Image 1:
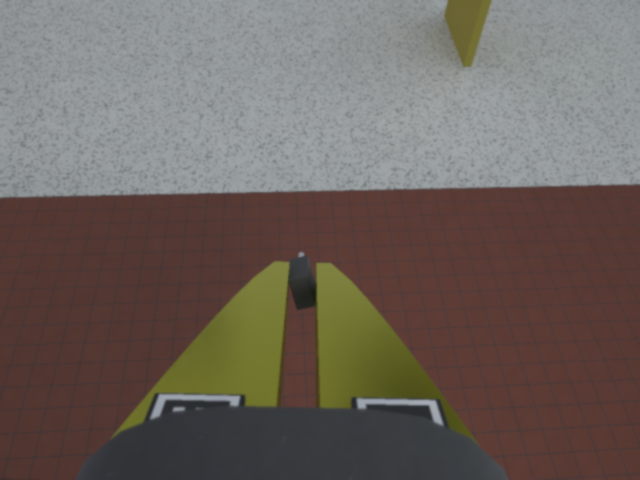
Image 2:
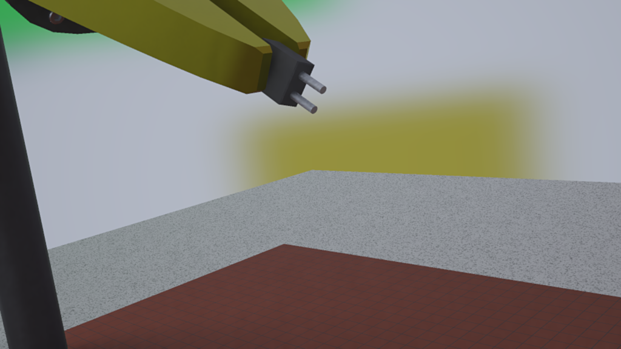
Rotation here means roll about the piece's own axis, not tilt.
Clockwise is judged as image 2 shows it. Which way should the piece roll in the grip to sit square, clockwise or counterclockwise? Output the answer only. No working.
counterclockwise

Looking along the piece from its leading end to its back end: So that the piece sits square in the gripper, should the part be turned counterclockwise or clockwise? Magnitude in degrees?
16 degrees counterclockwise

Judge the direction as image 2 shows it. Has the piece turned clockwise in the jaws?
yes

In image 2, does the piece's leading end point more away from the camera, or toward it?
toward

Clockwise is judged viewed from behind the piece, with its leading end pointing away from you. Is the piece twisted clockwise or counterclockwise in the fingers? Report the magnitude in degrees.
16 degrees counterclockwise
